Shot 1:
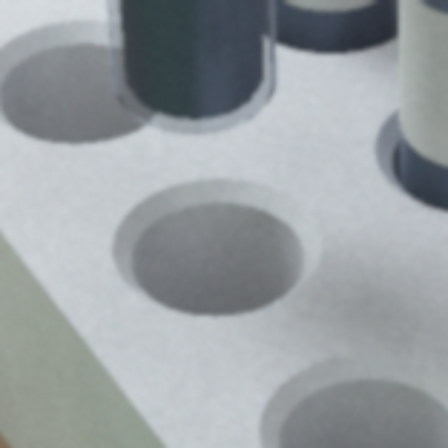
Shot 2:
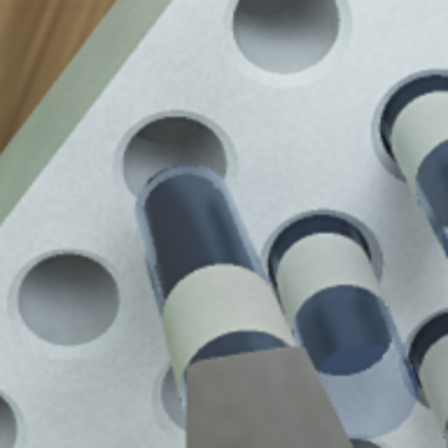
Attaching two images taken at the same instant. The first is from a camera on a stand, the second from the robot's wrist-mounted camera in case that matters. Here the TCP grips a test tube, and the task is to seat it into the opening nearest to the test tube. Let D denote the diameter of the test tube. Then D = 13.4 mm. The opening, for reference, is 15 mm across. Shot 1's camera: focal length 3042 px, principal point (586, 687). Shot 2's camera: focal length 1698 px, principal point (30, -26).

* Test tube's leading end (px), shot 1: (195, 91)
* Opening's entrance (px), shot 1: (217, 245)
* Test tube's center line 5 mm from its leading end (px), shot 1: (192, 39)
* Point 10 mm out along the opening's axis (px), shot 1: (211, 154)
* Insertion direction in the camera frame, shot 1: [-0.04, 0.65, 0.76]
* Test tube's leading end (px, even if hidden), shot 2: (183, 209)
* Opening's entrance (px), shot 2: (175, 169)
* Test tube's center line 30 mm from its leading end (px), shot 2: (218, 311)
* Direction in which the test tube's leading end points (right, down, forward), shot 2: [-0.05, -0.26, 0.96]
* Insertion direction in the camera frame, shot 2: [0.01, -0.28, 0.96]
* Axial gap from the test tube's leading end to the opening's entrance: 16.2 mm
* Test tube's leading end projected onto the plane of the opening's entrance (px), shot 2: (175, 162)
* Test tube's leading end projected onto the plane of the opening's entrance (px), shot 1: (205, 242)
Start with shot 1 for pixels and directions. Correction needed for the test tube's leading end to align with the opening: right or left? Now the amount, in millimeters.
Right, 1.0 mm
